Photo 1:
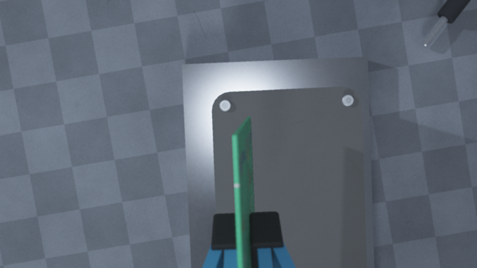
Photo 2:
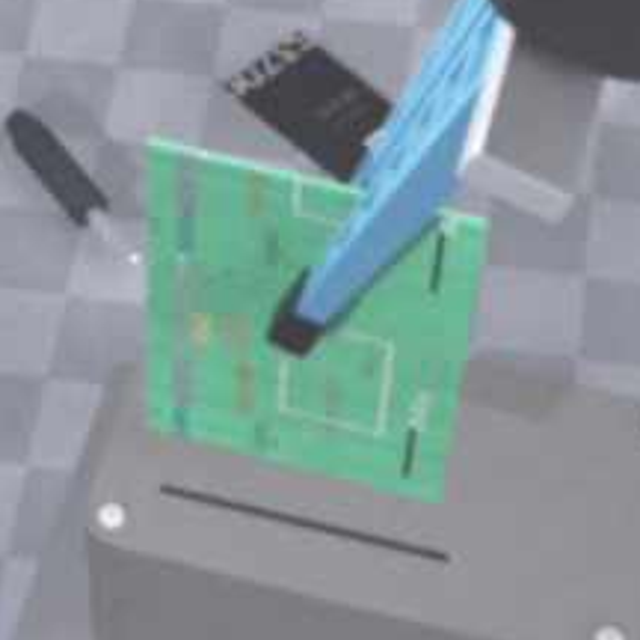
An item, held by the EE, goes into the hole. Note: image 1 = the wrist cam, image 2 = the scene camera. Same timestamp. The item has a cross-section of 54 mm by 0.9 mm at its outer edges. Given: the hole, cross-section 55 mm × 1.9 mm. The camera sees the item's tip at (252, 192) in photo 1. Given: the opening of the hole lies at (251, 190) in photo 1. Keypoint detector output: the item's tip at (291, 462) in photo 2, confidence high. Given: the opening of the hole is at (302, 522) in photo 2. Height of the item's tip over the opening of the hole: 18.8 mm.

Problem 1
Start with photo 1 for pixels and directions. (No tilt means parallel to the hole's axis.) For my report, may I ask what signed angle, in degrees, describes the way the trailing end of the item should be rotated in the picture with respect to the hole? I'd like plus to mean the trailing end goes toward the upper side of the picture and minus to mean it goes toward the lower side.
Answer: +2.1°

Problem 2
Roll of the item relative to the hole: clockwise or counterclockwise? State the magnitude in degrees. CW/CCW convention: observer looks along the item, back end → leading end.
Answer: 0.0 deg

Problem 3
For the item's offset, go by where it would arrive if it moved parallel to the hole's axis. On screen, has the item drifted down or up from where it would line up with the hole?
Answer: Up

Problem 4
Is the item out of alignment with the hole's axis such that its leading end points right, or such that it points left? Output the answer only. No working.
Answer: right

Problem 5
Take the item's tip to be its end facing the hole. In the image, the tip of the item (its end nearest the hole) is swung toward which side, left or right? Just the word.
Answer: right
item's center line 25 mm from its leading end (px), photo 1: (250, 208)
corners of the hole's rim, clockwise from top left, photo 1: (246, 122), (251, 122), (256, 258), (251, 258)
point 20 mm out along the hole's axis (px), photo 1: (252, 199)
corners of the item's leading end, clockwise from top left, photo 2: (155, 424), (431, 496), (430, 501), (154, 429)
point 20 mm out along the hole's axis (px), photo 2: (305, 462)
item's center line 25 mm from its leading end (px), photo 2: (298, 389)
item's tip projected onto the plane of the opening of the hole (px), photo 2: (289, 518)
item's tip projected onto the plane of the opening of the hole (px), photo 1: (251, 184)
